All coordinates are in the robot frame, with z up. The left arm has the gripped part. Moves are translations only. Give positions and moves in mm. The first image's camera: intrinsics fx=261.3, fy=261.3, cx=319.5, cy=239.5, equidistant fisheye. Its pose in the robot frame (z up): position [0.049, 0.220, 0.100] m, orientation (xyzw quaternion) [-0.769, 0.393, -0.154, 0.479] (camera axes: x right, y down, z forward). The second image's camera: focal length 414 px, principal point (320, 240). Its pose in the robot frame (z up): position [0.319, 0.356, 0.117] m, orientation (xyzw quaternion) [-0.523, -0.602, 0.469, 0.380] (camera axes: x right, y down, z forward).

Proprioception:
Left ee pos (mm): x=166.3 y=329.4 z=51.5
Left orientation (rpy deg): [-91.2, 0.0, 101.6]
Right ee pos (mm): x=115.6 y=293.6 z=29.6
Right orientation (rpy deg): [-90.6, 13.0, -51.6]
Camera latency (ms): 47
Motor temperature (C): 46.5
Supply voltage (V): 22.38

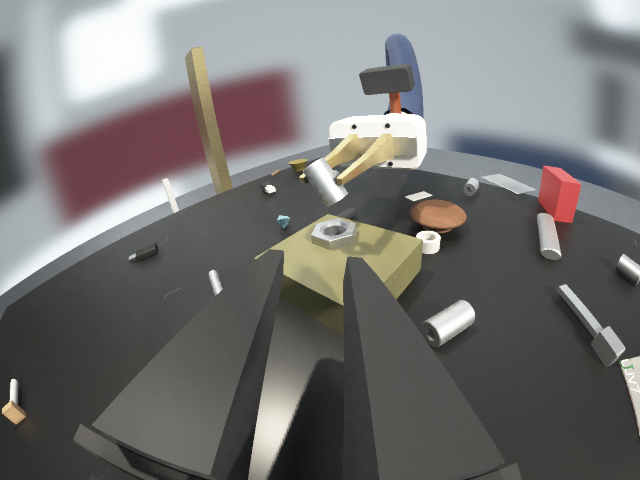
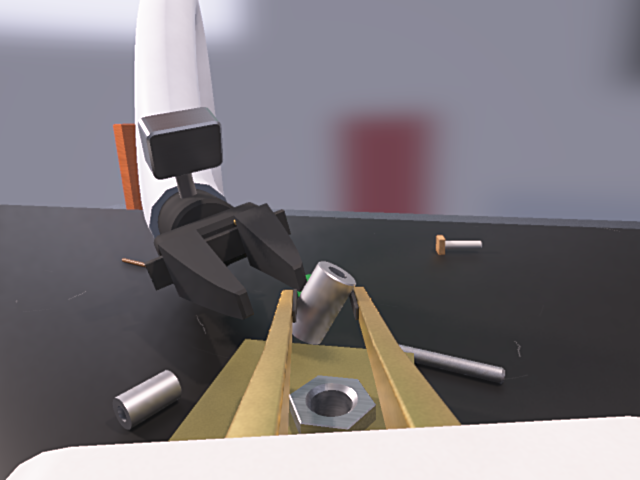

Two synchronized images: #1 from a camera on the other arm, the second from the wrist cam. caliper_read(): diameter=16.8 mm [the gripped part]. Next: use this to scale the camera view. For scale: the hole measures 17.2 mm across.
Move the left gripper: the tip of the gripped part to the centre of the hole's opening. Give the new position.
x=172.0 y=340.9 z=24.7
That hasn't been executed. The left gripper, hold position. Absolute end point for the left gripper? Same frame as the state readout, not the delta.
x=166.3 y=329.4 z=51.5
